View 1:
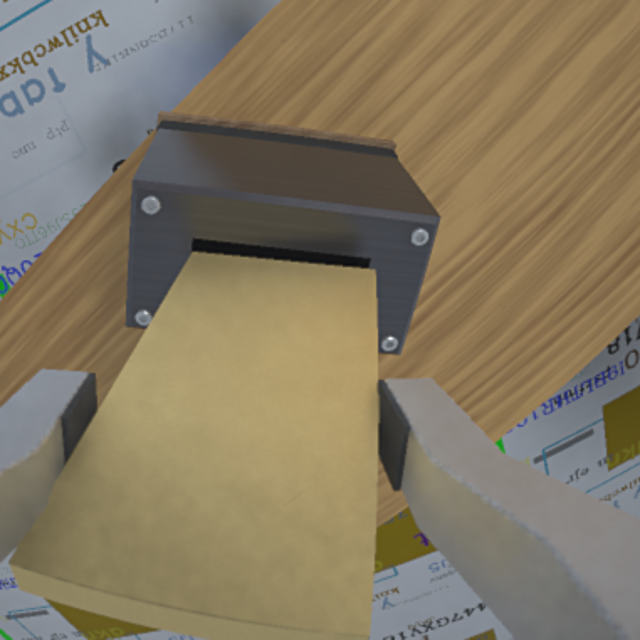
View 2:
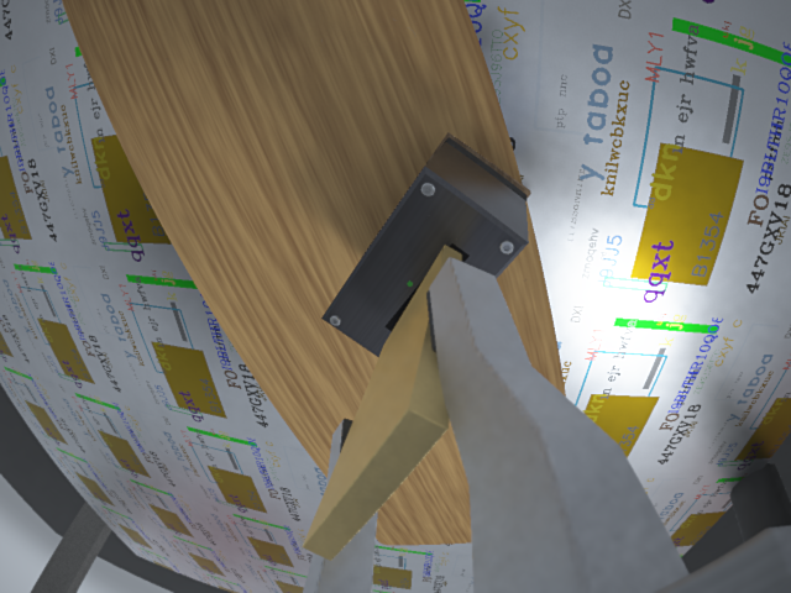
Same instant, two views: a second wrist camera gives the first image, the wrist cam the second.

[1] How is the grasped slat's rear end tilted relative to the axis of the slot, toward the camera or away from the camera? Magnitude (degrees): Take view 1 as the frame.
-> 2° toward

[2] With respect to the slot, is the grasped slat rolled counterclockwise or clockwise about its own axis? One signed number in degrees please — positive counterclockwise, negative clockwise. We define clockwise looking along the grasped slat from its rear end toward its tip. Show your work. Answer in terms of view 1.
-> Across its tip, its midline runs from x=193, y=263 to x=373, y=281
Matched to the slot, that would run from x=193, y=255 to x=372, y=290
So it's rolled about 6° counterclockwise
Answer: +6

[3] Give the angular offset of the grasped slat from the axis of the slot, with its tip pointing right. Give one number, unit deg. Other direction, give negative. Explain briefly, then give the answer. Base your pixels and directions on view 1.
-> Tip at x=282, y=272
50 mm back along its center line: x=247, y=397
If it were straight, that would be at x=295, y=403
The difference has a component of 47.3 px left
At about 5.53 px/mm, that's 47.3 / 5.53 = 8.6 mm
Its rear end leans asin(8.6 / 50) = 10° that way, so its tip points right
Answer: +10
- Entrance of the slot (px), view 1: x=281, y=261
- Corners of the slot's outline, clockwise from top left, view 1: x=192, y=237, x=371, y=258, x=364, y=284, x=189, y=264
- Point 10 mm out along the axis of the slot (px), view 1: x=283, y=280
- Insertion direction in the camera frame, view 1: [0.05, -0.41, 0.91]
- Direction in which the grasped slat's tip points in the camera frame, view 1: [0.22, -0.39, 0.89]
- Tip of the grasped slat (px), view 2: x=421, y=301
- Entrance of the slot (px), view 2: x=424, y=293
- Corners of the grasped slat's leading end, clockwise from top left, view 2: x=444, y=244, x=461, y=254, x=399, y=353, x=384, y=344
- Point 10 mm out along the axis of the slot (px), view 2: x=419, y=307
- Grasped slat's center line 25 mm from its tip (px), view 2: x=412, y=330
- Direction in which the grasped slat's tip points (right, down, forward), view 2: [0.17, -0.35, 0.92]
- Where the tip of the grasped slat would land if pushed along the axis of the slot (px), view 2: x=424, y=293
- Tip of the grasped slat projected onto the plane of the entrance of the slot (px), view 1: x=281, y=261

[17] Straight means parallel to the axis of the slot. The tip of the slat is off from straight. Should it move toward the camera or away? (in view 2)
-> toward

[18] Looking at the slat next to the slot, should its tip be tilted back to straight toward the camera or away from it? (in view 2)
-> Its tip should be tilted back toward the camera.
